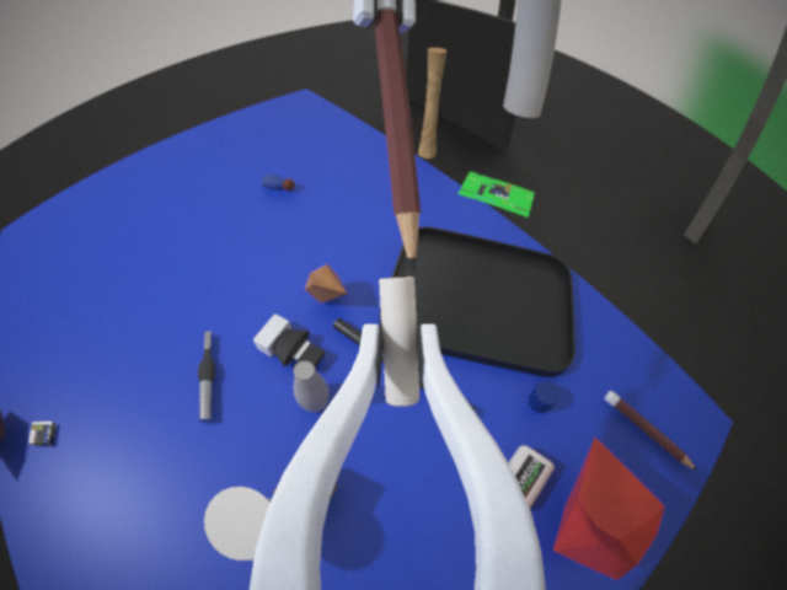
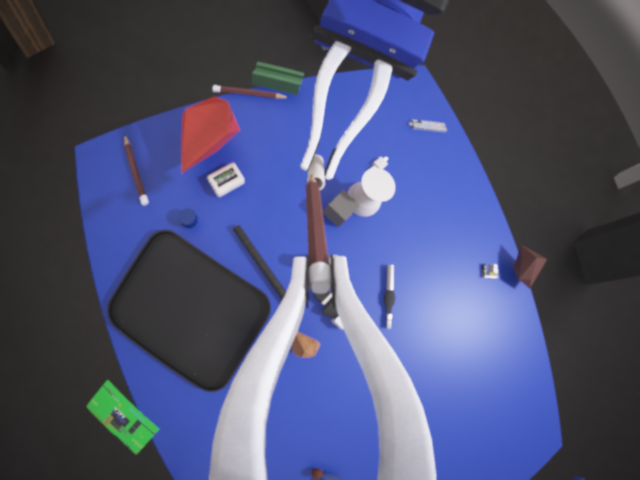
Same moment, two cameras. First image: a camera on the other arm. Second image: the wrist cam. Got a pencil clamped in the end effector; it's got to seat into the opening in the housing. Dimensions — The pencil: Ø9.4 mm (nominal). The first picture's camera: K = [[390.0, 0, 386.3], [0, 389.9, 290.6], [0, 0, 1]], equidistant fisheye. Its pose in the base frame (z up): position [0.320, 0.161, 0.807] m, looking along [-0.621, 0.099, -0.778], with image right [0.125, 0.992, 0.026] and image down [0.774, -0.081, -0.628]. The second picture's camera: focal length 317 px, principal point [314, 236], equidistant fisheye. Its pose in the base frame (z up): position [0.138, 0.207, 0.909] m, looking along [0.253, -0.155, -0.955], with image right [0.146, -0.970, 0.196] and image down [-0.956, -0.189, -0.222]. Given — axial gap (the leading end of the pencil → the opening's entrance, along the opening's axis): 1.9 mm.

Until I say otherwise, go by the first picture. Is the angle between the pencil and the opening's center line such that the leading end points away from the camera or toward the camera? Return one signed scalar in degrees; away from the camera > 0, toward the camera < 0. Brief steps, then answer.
Leading end at [413, 272]
50 mm back along its center line: [398, 130]
If it were straight, that would be at [404, 131]
The difference has a component of 1.0 px toward the camera
At about 0.99 px/mm, that's 1.0 / 0.99 = 1.0 mm
Its back end leans asin(1.0 / 50) = 1° that way, so its leading end points away from the camera
Final answer: 1

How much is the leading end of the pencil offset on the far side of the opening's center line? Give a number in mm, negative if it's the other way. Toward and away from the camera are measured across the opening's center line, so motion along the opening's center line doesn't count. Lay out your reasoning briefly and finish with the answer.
The first picture: leading end at [413, 272], opening at [396, 278]
The second picture: leading end at [311, 175], opening at [316, 183]
Let g be the gap along the axis, d the offset away from the first picture's camera, and s the offset to the right in the first picture
s ≈ 5.7 mm
In the first picture it looks 1.8 mm out along the axis: 1.0 g + 0.01 d = 1.8
In the second picture it looks -5.8 mm out along the axis: 0.42 g + 0.84 d - 0.35 s = -5.8
Solving: g = 1.9 mm, d = -5.5 mm
Final answer: -5.5

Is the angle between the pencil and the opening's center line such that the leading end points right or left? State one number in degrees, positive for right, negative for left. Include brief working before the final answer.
Leading end at [413, 272]
50 mm back along its center line: [398, 130]
If it were straight, that would be at [404, 131]
The difference has a component of 5.6 px left
At about 2.85 px/mm, that's 5.6 / 2.85 = 2.0 mm
Its back end leans asin(2.0 / 50) = 2° that way, so its leading end points right
Final answer: 2

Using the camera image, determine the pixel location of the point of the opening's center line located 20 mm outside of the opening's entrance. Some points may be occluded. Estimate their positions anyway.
[393, 221]

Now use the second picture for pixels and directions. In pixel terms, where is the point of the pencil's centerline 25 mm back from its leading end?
[312, 190]

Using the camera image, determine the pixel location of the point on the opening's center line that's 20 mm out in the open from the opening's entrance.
[316, 196]

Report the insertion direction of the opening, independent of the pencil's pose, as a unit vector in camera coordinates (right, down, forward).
[0.00, -0.57, 0.82]

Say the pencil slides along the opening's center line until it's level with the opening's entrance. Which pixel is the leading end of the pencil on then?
[311, 174]

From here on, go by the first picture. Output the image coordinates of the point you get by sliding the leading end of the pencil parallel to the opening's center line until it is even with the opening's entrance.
[413, 277]
